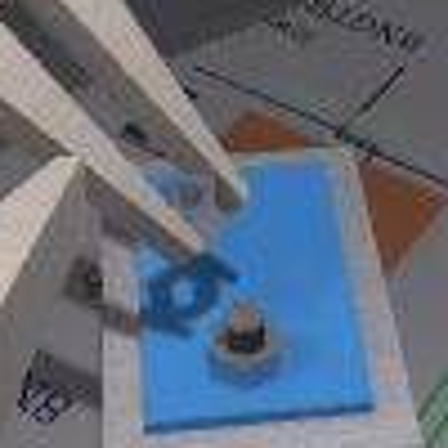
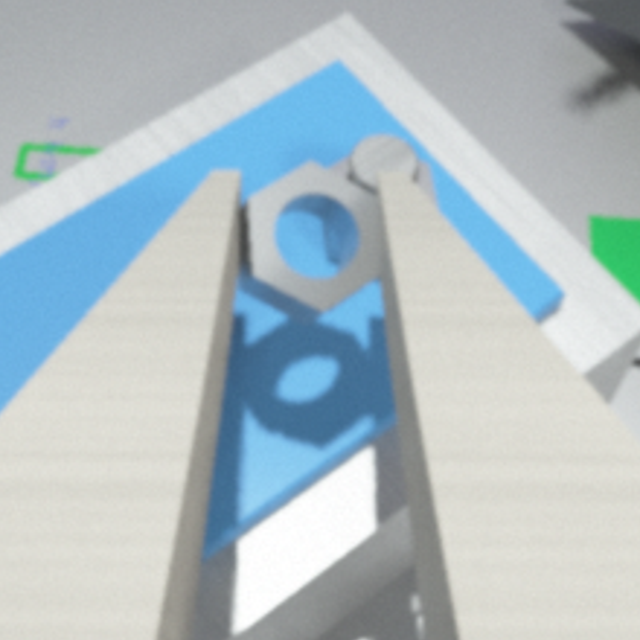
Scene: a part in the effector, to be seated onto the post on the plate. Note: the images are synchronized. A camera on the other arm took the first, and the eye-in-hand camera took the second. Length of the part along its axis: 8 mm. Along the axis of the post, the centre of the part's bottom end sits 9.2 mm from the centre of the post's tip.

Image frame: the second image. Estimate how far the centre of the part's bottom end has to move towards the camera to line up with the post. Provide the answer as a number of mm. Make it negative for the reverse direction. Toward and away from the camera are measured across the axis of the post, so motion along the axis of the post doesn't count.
-21
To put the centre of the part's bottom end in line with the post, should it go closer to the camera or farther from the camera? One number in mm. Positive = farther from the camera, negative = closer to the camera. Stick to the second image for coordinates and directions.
21
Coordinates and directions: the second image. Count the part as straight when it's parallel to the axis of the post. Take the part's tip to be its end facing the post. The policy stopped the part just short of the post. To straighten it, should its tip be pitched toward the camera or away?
Its tip should be pitched toward the camera.
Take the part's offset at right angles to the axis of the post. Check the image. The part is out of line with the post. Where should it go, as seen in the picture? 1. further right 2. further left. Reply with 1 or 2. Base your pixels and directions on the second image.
1
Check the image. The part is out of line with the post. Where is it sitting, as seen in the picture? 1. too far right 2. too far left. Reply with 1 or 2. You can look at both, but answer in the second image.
2
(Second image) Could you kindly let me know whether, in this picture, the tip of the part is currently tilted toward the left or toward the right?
The tip is tilted toward the left.
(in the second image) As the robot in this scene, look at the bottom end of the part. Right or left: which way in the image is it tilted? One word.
left
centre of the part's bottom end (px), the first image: (196, 222)
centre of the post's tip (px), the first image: (243, 314)
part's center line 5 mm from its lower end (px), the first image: (188, 209)
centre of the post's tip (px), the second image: (384, 161)
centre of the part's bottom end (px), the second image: (299, 252)
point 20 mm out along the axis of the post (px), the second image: (396, 71)
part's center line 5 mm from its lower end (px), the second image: (309, 242)
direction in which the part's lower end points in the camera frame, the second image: [-0.23, 0.32, 0.92]
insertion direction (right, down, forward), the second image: [-0.02, 0.58, 0.82]
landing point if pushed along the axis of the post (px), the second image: (298, 288)
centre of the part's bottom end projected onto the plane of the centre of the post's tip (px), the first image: (198, 248)
